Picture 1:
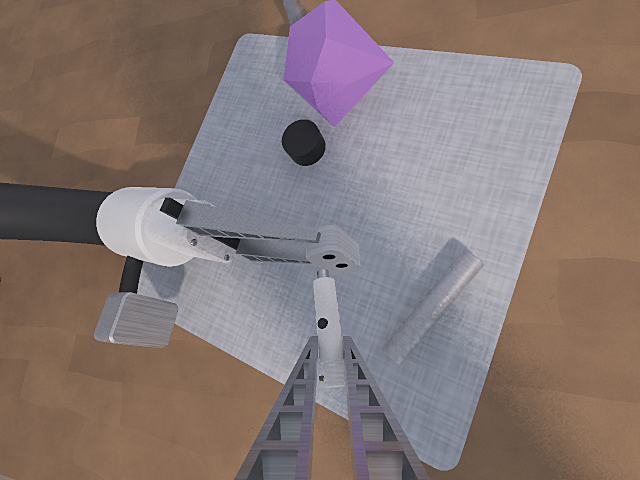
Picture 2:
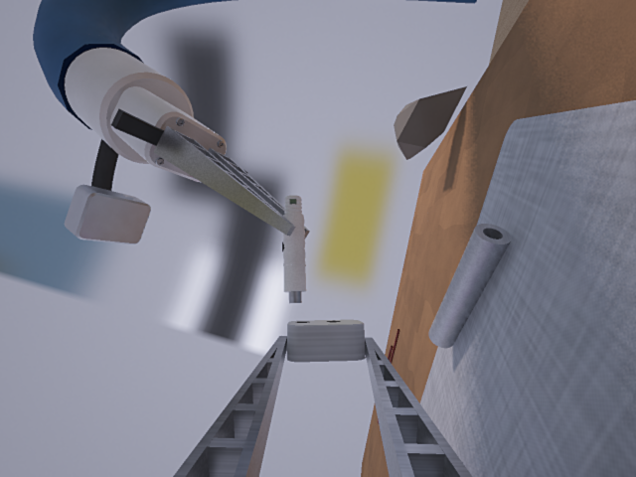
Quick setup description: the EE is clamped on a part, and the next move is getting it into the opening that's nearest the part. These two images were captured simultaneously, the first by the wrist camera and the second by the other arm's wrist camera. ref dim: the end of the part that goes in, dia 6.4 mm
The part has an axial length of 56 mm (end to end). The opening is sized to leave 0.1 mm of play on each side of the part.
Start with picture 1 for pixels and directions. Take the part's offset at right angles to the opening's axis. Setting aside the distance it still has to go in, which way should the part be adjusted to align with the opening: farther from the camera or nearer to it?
Farther
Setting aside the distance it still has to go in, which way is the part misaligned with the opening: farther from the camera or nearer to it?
Nearer
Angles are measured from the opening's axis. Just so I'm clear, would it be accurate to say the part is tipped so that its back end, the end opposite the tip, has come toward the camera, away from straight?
Yes
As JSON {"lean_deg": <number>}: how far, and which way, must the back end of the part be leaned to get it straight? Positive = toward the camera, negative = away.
{"lean_deg": -4}
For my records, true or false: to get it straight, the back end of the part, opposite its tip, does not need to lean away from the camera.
False
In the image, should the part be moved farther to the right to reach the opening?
Yes
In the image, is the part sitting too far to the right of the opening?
No
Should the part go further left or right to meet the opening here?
right
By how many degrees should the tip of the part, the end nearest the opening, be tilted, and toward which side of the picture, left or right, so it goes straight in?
4° to the right
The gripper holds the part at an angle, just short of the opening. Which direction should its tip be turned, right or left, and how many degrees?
Right, 4 degrees
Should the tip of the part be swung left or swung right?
It should be swung right.
